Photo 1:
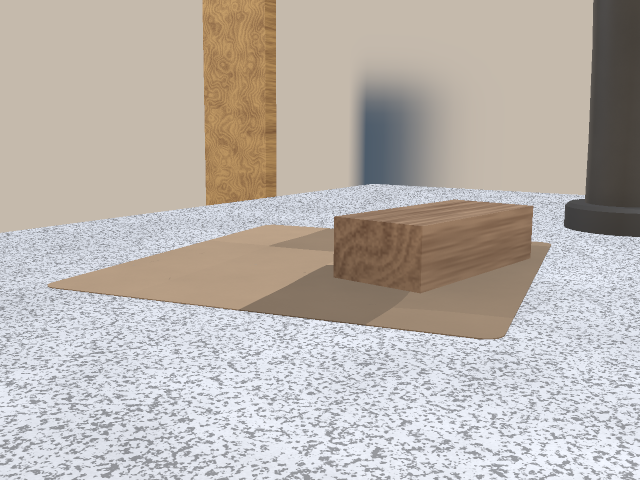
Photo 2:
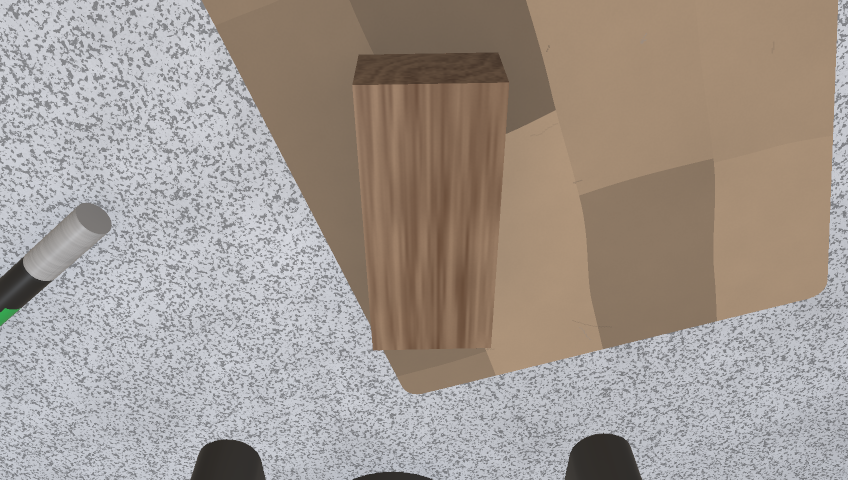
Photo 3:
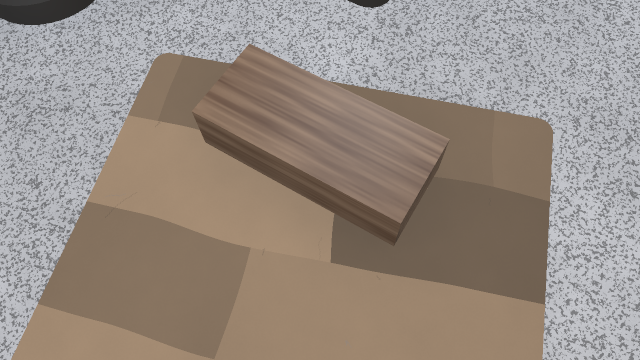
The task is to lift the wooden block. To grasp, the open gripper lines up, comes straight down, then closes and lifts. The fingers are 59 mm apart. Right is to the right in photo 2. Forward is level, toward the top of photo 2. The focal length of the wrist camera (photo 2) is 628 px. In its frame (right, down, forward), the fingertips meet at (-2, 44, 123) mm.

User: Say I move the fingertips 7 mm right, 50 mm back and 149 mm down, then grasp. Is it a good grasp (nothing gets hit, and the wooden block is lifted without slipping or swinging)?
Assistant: Yes

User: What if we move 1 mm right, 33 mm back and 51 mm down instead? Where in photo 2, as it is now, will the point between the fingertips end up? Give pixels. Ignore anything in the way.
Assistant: (418, 386)

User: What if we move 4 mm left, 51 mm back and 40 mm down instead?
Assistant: (401, 456)

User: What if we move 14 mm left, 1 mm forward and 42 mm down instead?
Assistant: (359, 320)
